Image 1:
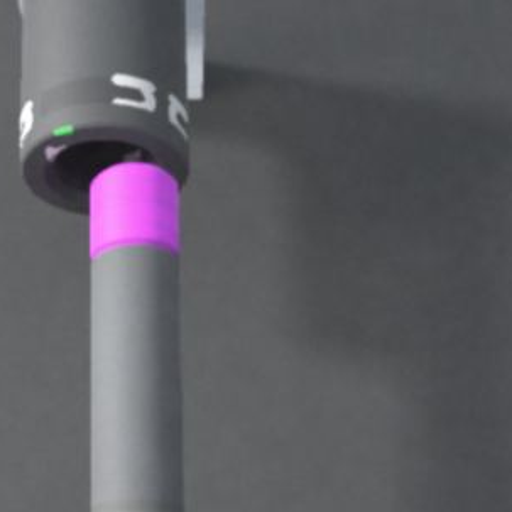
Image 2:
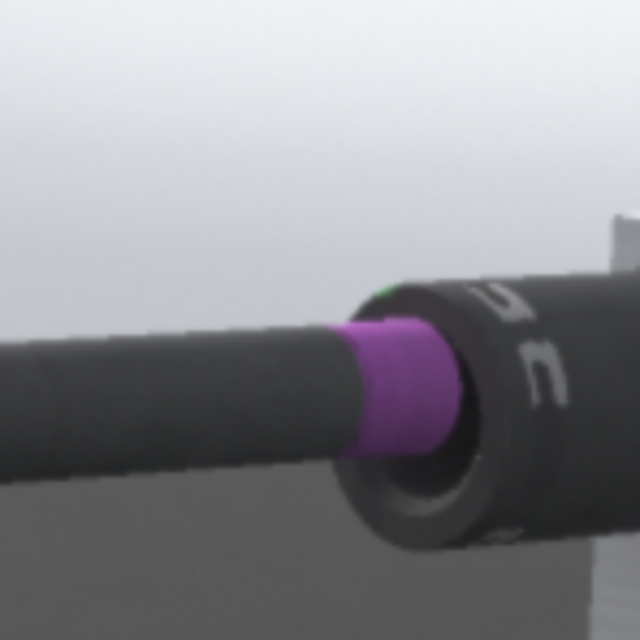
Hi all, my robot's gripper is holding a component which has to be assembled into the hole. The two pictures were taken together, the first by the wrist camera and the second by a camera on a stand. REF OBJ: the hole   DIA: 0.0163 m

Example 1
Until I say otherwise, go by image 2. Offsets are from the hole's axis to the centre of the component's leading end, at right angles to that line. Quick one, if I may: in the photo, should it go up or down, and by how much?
Down, 3 mm
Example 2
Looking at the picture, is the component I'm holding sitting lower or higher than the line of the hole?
higher
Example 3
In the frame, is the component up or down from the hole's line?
It's up from the line in the frame.
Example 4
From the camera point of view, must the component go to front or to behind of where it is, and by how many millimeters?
To behind, 5 mm
